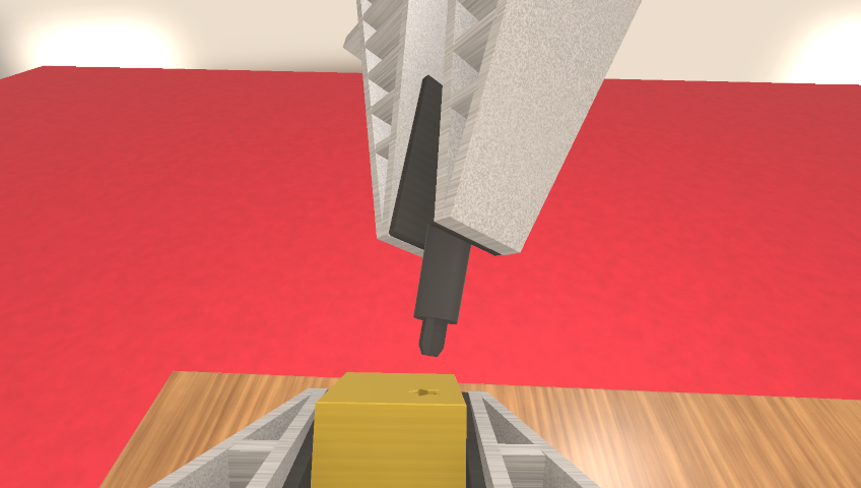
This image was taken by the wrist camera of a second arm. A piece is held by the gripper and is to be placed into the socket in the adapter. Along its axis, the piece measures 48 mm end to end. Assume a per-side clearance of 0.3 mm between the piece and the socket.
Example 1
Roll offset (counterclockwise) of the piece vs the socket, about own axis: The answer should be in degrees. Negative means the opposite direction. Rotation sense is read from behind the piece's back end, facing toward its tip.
-23.6

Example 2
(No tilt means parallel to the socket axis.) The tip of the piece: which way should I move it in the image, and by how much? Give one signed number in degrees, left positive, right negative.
-8.7°

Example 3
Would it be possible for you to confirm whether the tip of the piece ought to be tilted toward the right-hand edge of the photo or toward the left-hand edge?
It ought to be tilted toward the right-hand edge.

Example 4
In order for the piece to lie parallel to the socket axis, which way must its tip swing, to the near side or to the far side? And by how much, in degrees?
Far side, 11.4 deg

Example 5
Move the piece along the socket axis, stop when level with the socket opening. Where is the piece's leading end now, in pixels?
[428, 395]

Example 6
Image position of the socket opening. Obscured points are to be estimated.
[425, 391]

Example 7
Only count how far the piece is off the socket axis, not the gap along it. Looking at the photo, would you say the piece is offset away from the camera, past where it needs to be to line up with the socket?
No

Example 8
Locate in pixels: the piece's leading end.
[429, 355]

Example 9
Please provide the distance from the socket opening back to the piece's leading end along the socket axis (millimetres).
6 mm
